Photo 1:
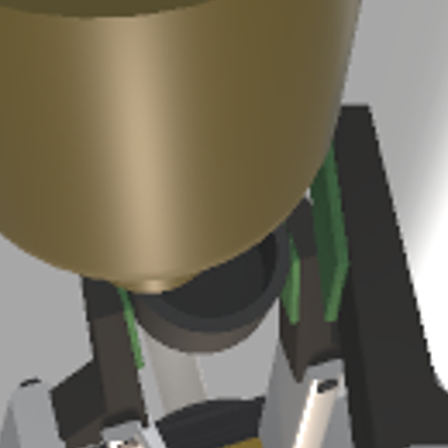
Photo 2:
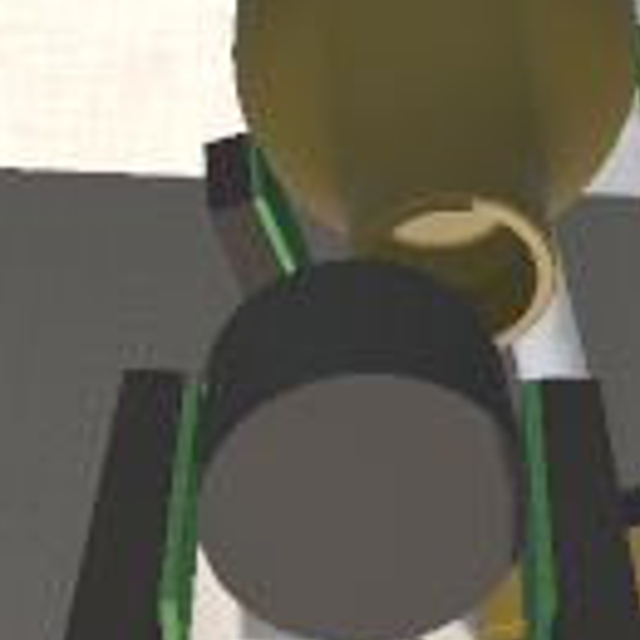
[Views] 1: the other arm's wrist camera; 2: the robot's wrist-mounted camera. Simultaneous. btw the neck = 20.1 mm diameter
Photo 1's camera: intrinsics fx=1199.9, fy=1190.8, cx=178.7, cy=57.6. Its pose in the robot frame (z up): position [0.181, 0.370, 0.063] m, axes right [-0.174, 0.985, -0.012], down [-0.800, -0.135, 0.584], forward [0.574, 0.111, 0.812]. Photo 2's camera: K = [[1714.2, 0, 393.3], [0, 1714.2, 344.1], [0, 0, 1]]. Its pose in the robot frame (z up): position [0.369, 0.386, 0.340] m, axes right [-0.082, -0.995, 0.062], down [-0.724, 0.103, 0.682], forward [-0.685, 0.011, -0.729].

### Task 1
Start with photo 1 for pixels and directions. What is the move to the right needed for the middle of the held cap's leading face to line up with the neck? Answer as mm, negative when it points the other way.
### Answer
-8.8
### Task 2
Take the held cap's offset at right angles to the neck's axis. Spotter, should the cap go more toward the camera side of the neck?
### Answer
Yes
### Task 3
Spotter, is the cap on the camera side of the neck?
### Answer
No
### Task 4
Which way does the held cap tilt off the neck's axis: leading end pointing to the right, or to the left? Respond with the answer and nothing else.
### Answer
Right
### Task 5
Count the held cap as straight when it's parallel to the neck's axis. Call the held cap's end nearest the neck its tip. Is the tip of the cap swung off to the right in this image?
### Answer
Yes.
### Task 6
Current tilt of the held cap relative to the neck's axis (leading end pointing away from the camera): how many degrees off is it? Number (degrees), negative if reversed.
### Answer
-8
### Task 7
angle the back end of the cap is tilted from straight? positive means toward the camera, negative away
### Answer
-8°
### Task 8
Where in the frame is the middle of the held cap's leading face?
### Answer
(208, 249)
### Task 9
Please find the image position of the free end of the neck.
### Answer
(149, 227)
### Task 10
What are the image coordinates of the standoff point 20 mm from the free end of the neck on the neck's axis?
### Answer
(154, 278)
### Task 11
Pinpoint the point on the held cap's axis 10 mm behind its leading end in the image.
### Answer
(203, 265)
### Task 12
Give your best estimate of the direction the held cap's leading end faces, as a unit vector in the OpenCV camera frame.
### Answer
[0.07, -0.41, -0.91]
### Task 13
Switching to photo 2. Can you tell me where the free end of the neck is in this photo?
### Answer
(452, 281)
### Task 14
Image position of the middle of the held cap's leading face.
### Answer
(354, 389)
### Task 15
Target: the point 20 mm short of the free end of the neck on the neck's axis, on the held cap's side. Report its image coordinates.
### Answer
(462, 423)
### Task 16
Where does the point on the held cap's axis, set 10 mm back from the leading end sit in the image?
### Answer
(360, 454)
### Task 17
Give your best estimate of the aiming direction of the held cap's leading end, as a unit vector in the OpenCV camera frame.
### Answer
[-0.07, -0.51, 0.86]
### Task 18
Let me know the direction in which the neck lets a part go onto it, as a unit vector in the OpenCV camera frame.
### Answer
[-0.02, -0.64, 0.77]
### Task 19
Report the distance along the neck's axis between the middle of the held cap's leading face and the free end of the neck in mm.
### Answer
16.8 mm
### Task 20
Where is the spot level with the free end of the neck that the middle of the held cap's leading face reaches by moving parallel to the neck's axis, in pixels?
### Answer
(354, 273)
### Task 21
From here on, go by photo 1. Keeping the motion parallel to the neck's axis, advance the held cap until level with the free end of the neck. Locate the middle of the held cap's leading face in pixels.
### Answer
(209, 204)
